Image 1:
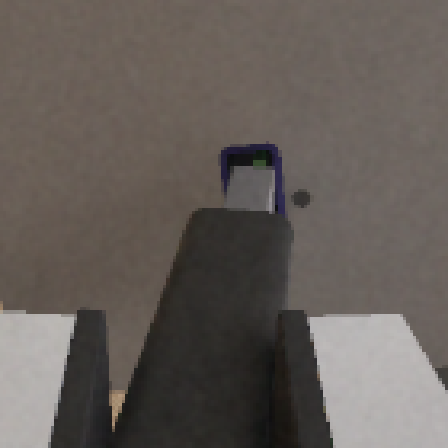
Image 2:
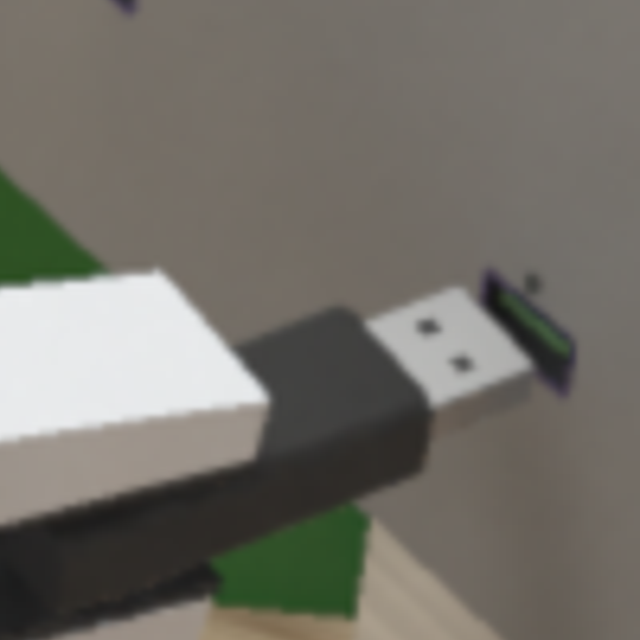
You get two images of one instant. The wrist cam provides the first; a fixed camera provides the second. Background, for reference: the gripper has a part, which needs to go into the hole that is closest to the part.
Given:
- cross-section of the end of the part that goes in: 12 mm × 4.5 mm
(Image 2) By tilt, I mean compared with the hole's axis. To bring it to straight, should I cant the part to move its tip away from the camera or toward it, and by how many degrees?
Tip away from the camera, 4°
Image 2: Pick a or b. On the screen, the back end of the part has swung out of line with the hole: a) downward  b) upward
a
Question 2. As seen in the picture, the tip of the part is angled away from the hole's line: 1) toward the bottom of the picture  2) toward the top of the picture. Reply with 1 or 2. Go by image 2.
2
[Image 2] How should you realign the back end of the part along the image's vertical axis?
Tilt it up
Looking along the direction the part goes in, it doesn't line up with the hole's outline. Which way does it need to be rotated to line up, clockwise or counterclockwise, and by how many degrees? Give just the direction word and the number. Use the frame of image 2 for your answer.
counterclockwise 7
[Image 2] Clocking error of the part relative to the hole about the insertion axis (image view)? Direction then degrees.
CW 7 deg
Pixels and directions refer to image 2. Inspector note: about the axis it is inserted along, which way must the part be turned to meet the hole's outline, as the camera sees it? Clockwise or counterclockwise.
counterclockwise
